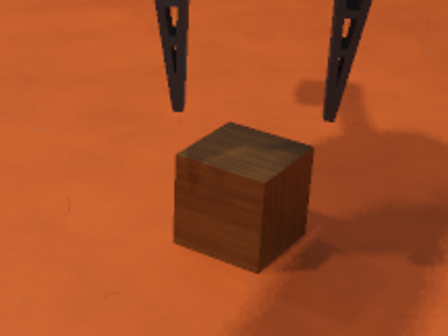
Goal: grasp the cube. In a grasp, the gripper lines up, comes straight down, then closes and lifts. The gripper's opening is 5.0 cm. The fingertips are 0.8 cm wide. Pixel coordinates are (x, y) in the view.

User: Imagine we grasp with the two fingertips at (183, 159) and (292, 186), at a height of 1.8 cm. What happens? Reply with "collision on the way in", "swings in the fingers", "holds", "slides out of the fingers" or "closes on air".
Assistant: collision on the way in
